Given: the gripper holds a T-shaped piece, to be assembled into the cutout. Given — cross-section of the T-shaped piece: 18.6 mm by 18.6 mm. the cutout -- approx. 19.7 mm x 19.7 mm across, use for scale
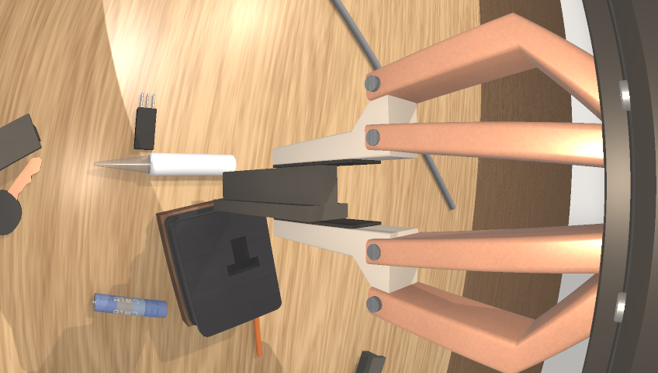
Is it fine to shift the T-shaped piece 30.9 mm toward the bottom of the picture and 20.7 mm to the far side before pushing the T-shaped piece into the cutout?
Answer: Not yet. Tilt the T-shaped piece's back end 2° toward the bottom of the picture and 3° to the near side, pivoting on its leading end. Turn it 10° counterclockwise, as seen from its back end. Then make that move, and slide it straight in.
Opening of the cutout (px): (241, 254)
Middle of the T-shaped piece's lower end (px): (230, 190)
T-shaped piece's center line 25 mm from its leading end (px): (255, 191)
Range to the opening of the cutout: 20.0 cm
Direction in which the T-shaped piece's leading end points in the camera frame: [-0.67, -0.01, 0.74]
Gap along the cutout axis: 9.7 mm
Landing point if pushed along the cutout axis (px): (222, 190)
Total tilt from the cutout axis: 4°
